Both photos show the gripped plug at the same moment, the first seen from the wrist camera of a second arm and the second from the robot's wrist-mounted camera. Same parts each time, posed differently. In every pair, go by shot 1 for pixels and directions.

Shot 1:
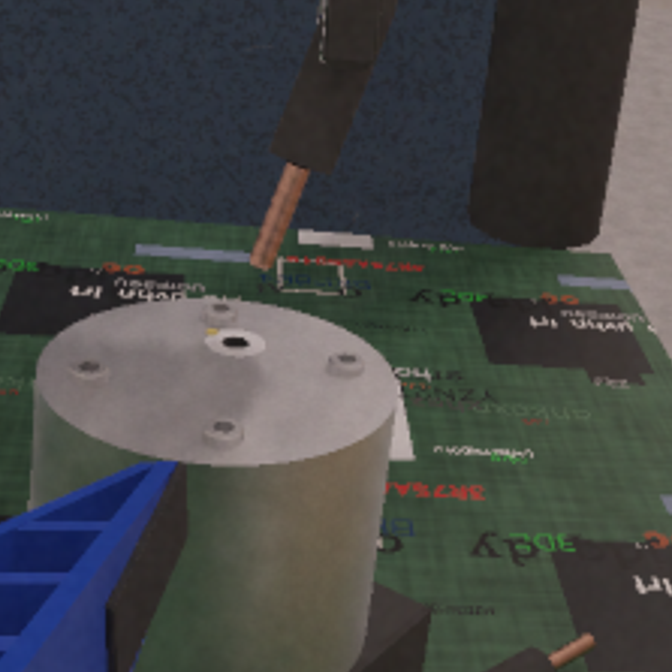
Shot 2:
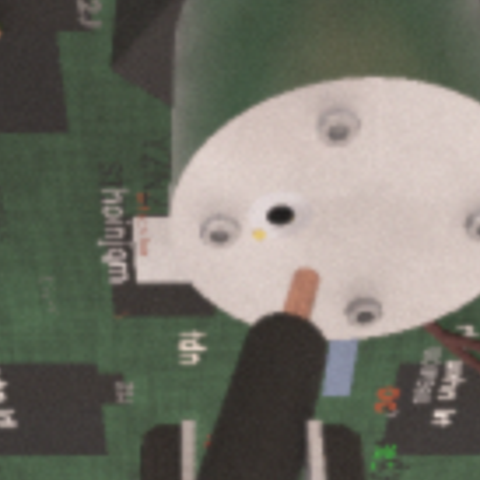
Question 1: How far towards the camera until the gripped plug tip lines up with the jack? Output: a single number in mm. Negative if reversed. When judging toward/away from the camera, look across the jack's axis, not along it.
-3

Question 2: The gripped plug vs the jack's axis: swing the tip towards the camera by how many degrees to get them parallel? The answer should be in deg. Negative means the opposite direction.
-14
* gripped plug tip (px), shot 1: (259, 266)
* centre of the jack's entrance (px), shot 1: (235, 342)
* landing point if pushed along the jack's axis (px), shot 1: (250, 351)
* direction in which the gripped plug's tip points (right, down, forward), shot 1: [-0.37, 0.93, 0.03]

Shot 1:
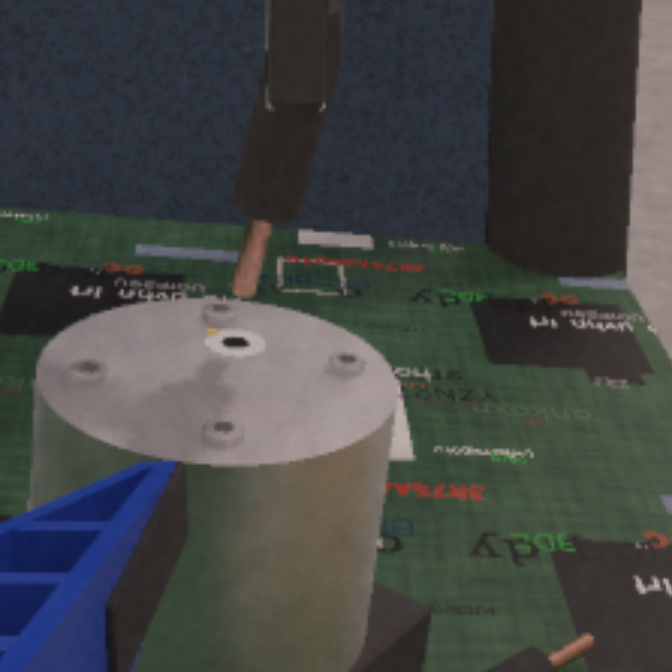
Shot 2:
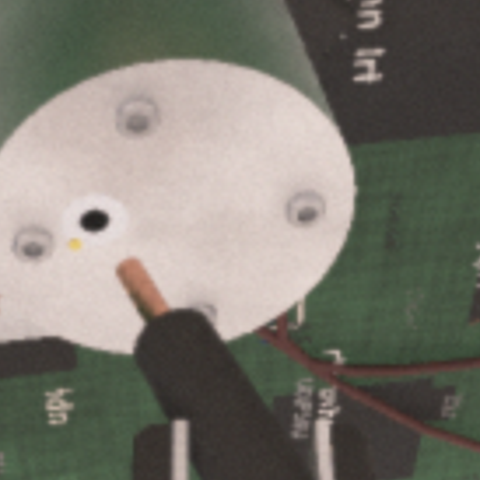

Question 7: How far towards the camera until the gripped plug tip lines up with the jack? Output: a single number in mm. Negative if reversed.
-4

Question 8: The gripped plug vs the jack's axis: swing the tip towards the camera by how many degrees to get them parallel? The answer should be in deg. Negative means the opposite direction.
13
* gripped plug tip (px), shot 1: (242, 291)
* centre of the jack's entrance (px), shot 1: (235, 342)
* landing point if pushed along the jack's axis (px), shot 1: (236, 353)
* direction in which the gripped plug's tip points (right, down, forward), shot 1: [-0.28, 0.82, 0.50]

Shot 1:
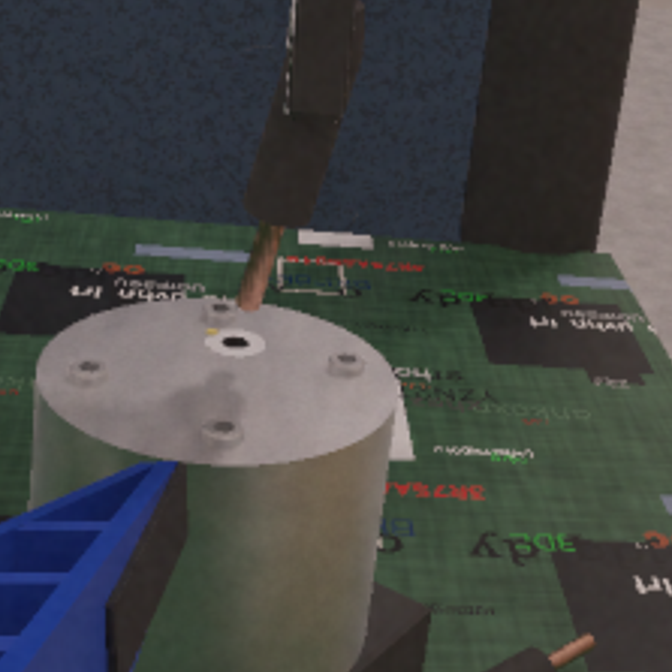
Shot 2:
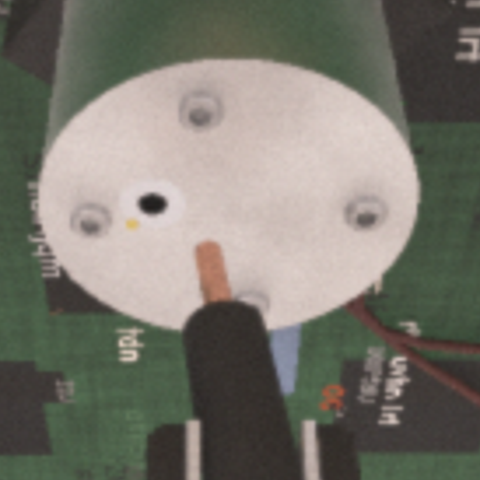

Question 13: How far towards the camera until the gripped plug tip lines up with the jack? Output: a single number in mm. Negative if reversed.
-8

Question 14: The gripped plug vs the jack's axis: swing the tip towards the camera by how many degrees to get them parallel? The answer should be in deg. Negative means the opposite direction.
6
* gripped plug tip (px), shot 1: (246, 307)
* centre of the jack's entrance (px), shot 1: (235, 342)
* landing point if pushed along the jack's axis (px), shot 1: (241, 365)
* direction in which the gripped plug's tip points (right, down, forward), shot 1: [-0.32, 0.87, 0.38]

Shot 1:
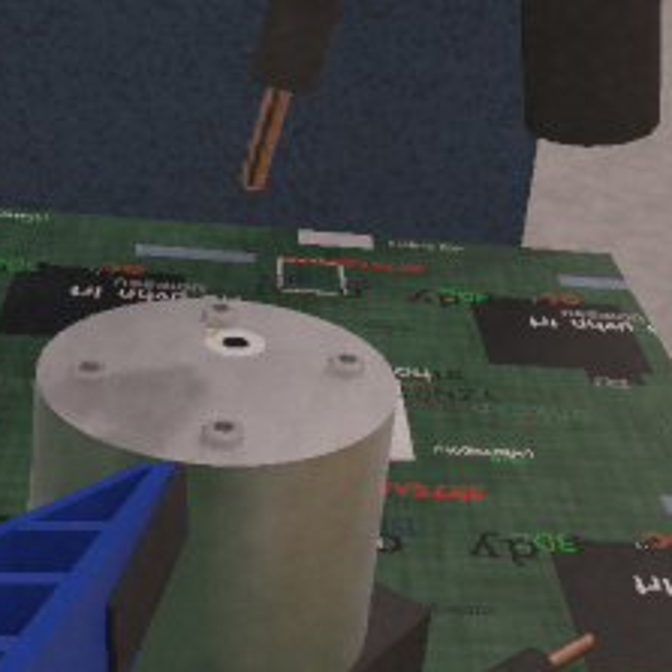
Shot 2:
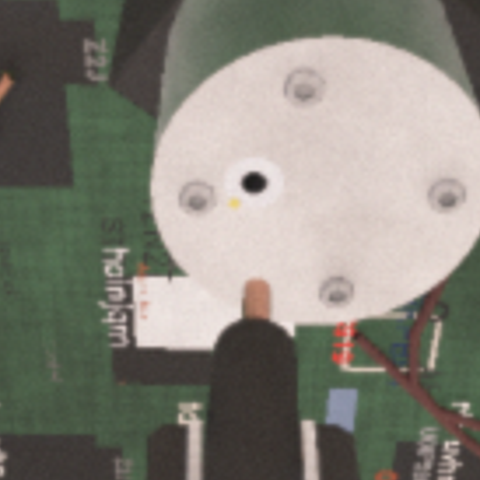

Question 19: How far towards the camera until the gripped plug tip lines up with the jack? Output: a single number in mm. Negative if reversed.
0

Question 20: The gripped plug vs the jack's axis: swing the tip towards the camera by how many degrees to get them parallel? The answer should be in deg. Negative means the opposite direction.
-2
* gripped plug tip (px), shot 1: (249, 186)
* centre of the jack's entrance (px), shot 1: (235, 342)
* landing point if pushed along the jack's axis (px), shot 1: (234, 343)
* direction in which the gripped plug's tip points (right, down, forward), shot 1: [-0.31, 0.92, 0.24]
